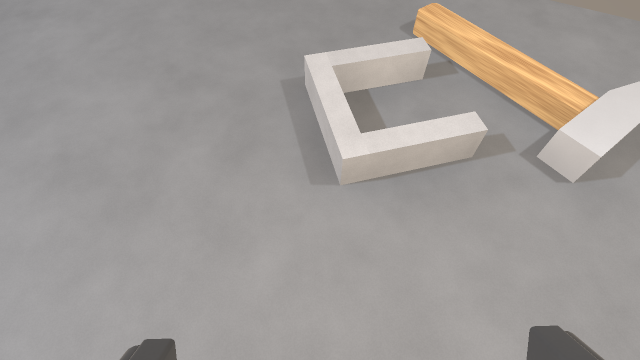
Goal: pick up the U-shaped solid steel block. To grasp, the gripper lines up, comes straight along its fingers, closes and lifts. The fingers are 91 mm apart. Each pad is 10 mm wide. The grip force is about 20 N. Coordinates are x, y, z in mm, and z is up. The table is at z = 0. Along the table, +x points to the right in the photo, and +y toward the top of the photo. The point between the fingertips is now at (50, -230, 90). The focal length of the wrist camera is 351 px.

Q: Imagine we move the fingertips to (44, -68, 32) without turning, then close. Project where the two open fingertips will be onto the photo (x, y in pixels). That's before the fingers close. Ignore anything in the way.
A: (255, 96) and (393, 94)

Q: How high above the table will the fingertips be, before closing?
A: 32 mm

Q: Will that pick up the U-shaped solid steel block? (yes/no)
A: no

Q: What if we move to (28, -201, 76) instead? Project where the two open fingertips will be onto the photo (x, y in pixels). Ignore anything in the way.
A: (147, 270) and (415, 262)

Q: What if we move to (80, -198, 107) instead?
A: (297, 218) and (626, 209)

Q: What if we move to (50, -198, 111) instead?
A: (179, 212) and (525, 204)
